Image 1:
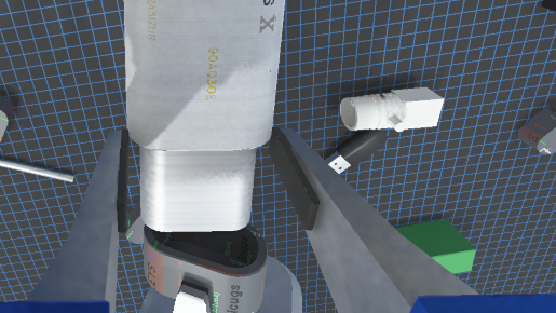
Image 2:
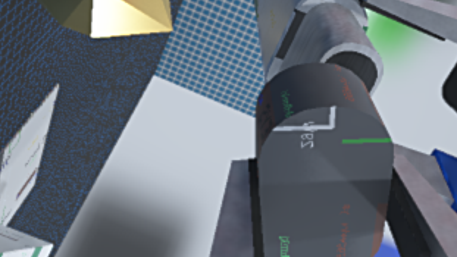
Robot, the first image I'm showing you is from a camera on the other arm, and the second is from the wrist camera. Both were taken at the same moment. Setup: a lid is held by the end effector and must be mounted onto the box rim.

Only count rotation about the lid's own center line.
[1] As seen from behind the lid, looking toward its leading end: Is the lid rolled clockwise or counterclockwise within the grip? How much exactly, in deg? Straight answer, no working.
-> 0°
